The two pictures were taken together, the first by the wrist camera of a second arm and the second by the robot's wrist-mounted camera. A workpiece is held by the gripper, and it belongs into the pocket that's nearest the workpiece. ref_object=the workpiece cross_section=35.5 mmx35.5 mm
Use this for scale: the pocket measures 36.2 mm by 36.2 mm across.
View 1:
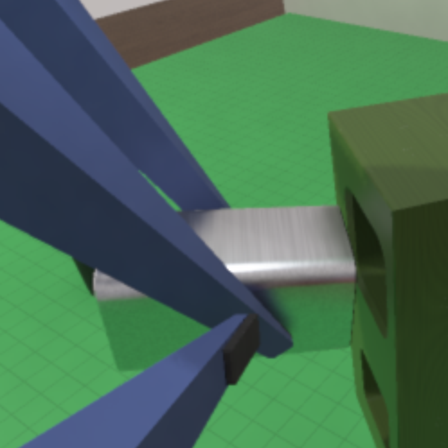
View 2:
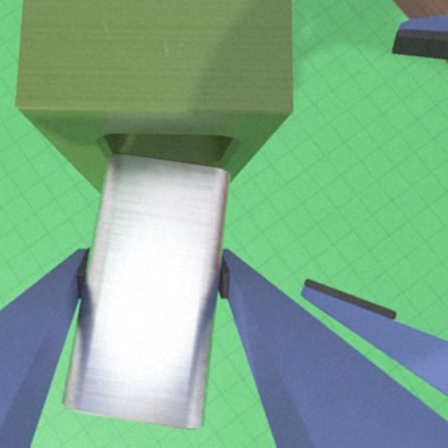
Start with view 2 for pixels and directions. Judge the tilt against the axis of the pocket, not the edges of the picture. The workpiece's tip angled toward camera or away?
away
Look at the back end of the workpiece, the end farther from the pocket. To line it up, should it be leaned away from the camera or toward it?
Away
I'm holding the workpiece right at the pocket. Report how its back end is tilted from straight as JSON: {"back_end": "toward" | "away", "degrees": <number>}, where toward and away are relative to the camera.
{"back_end": "toward", "degrees": 7}
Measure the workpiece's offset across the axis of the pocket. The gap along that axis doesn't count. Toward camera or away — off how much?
3.5 mm away from the camera.
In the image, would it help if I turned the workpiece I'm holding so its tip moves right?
No
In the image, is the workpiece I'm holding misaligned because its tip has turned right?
Yes
